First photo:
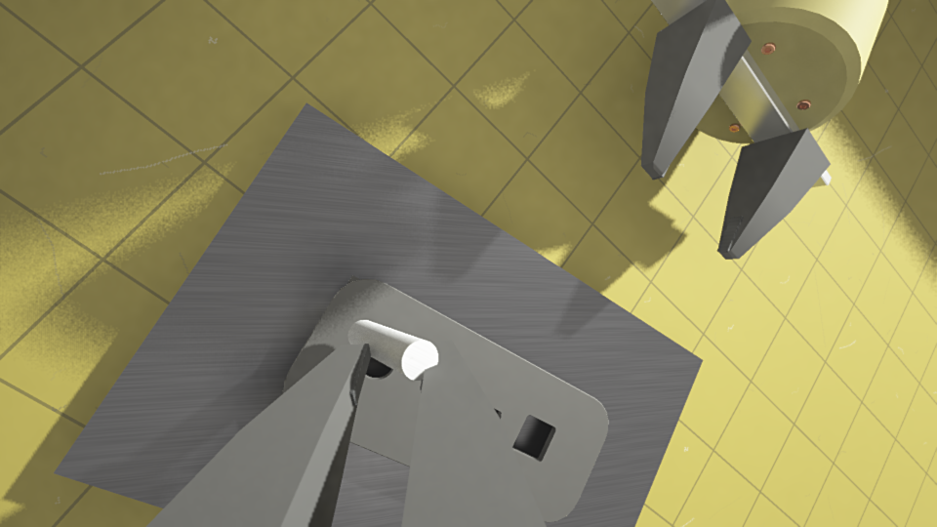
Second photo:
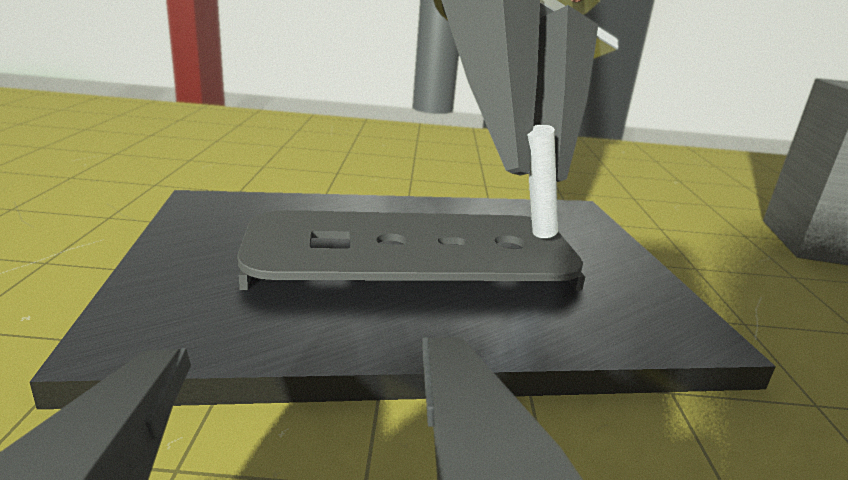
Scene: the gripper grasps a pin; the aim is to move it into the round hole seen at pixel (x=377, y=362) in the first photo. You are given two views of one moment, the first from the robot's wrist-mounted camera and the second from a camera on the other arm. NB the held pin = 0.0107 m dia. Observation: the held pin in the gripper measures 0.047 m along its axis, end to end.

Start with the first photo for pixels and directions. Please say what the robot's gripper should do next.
Tilt the pin's rear end 17.0° to the left, pivoting on its tip. Move the pin 0.0062 m to the right and 0.0129 m toward the bottom of the picture. Then guide it straight in.
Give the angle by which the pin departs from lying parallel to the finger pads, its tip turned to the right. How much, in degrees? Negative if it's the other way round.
-33.5
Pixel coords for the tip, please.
(362, 334)
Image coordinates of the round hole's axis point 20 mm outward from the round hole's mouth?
(381, 375)
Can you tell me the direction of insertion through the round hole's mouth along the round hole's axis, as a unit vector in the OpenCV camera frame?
[-0.31, 0.01, 0.95]
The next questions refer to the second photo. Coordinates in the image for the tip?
(545, 230)
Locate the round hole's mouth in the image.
(510, 242)
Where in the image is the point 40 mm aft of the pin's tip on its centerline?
(540, 147)
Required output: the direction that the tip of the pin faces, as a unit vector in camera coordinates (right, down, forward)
[0.17, 0.82, 0.55]
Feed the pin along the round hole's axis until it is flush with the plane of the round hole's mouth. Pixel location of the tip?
(541, 250)
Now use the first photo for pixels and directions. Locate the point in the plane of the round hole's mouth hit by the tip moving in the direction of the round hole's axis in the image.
(361, 330)
